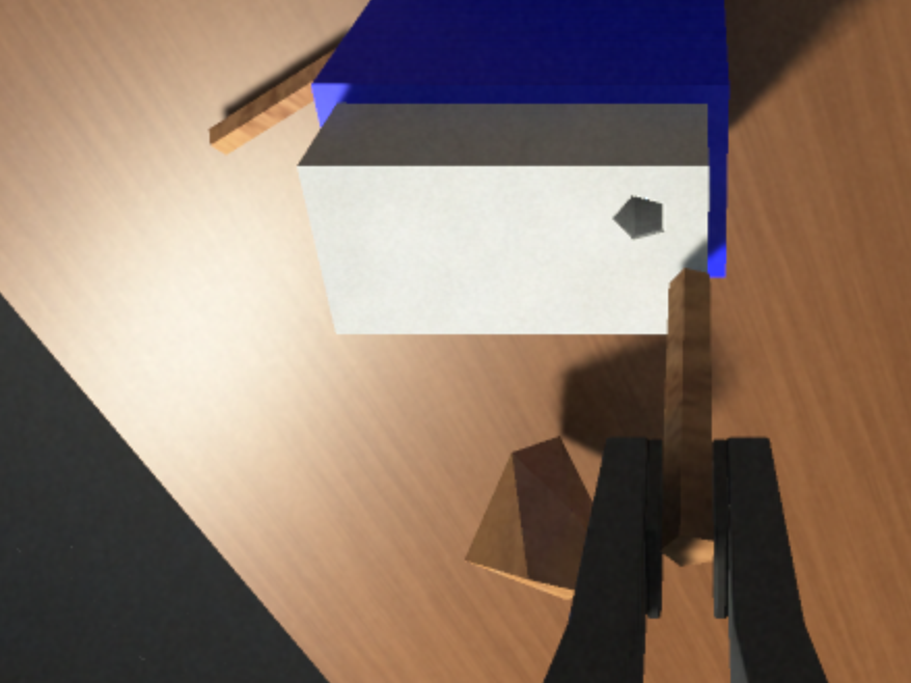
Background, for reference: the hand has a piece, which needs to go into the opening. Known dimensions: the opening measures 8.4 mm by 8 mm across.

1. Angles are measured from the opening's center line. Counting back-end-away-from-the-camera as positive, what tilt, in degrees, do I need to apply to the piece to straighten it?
-5 degrees

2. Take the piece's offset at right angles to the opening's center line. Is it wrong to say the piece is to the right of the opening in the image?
No

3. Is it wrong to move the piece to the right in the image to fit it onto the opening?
Yes

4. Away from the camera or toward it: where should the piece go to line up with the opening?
Toward it

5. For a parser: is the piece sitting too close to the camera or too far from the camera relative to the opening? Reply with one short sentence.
It is too far from the camera.
